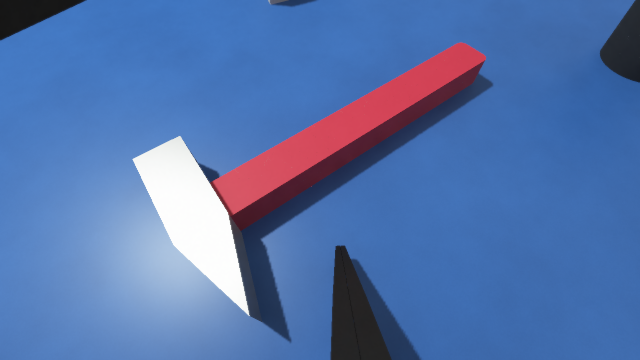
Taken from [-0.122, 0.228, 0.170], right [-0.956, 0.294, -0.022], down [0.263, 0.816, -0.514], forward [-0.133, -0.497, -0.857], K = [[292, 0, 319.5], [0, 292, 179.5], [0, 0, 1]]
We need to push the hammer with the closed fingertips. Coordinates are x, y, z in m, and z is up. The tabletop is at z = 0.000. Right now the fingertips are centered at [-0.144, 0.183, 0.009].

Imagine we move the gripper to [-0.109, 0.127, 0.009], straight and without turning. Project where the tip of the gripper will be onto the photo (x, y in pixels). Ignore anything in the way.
[259, 186]

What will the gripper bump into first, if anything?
The hammer
